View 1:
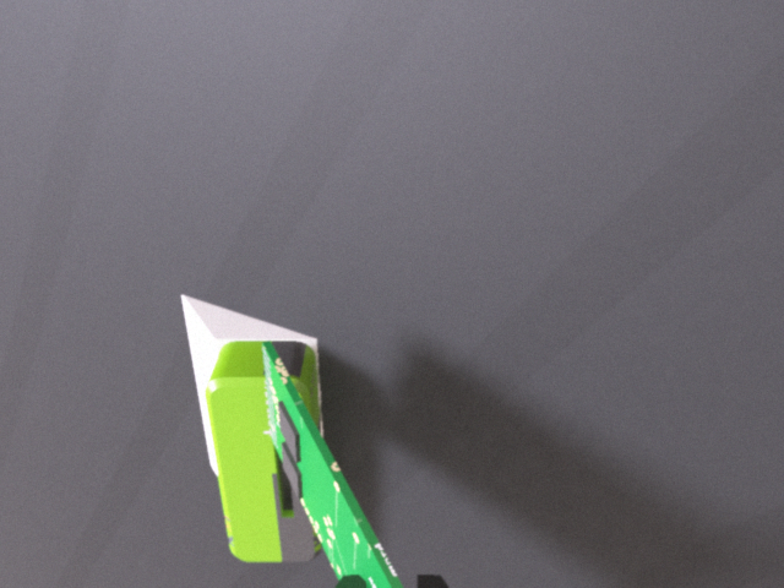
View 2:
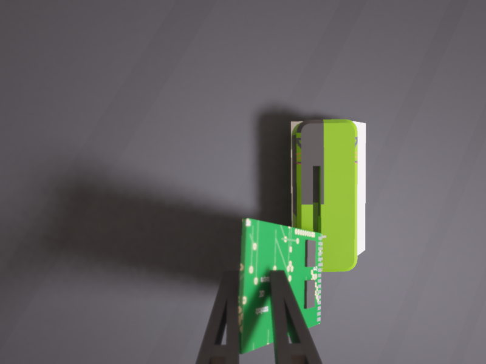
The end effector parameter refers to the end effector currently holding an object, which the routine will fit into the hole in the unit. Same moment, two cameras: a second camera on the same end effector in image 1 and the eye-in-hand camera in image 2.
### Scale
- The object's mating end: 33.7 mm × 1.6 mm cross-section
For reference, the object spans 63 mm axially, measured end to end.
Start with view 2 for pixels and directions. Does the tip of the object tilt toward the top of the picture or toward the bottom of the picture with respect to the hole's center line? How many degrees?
down, 14°
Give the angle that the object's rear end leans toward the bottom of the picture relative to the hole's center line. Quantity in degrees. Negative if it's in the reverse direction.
-14
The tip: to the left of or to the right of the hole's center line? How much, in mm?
right, 0.4 mm
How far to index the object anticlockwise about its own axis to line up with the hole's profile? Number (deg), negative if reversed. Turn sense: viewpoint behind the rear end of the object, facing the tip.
0
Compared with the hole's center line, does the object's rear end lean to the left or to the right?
left
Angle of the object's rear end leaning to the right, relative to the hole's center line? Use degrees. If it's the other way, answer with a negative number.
-28
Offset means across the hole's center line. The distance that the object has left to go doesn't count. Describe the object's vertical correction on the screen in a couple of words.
Move it up
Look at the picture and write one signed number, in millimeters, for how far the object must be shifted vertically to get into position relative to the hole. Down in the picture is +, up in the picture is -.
-25.2 mm
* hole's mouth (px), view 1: (282, 465)
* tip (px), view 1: (270, 393)
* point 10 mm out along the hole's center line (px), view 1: (276, 496)
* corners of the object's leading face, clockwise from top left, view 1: (261, 341), (269, 339), (278, 436), (271, 439)
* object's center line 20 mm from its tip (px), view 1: (307, 466)
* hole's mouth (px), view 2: (317, 210)
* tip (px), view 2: (319, 277)
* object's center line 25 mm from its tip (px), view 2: (295, 279)
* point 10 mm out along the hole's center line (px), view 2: (322, 214)
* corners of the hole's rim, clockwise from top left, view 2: (312, 165), (321, 165), (321, 255), (313, 255)
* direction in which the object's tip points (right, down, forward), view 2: [0.47, 0.17, 0.86]
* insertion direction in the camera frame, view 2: [0.00, -0.08, 1.00]
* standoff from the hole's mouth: 4.5 mm
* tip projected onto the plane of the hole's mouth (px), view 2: (317, 273)
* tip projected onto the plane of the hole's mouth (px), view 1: (273, 380)
